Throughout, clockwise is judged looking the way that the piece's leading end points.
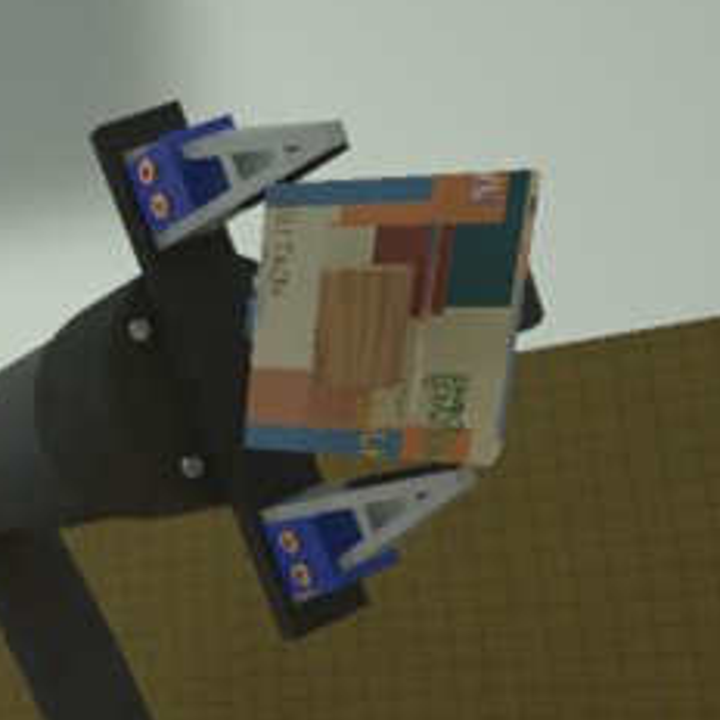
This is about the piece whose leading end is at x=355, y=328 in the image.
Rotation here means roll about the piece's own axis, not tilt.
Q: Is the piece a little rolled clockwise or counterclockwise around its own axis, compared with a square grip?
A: counterclockwise
